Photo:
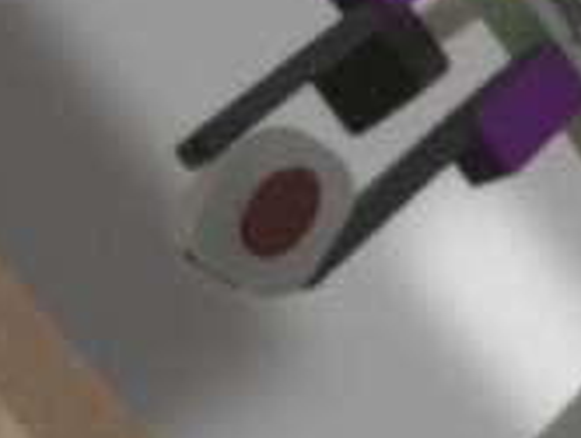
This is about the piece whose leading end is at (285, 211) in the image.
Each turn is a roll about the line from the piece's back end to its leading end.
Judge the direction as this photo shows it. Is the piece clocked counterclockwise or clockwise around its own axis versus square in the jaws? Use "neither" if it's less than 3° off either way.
counterclockwise
